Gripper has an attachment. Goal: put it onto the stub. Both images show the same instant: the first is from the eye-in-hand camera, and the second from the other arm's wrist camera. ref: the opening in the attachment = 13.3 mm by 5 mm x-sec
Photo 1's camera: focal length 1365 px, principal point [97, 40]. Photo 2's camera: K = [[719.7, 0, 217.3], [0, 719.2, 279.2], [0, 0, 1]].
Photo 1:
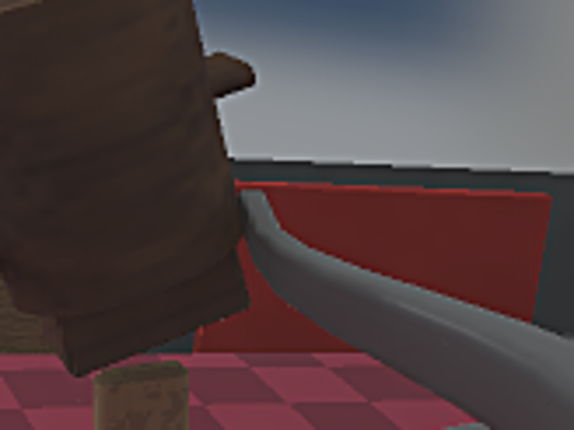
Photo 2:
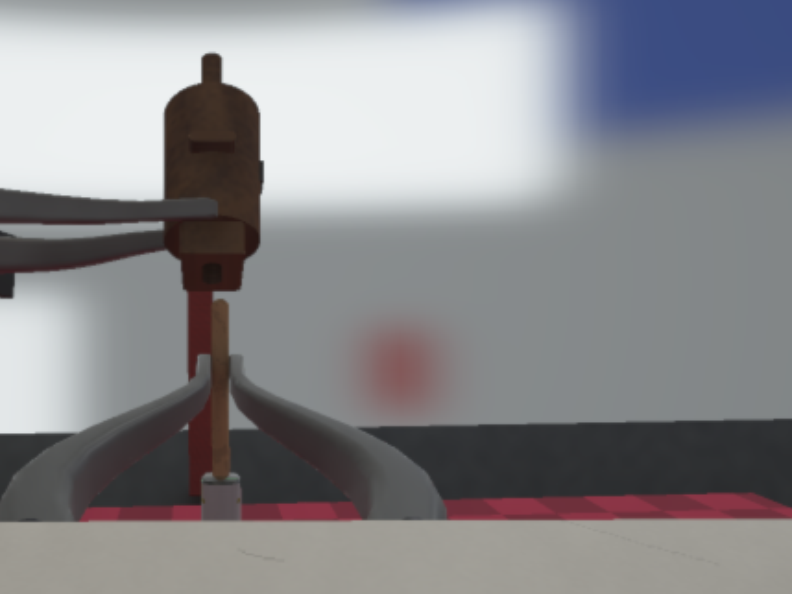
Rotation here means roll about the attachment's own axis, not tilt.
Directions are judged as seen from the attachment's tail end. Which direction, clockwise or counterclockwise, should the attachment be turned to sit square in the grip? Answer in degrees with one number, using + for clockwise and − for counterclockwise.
18
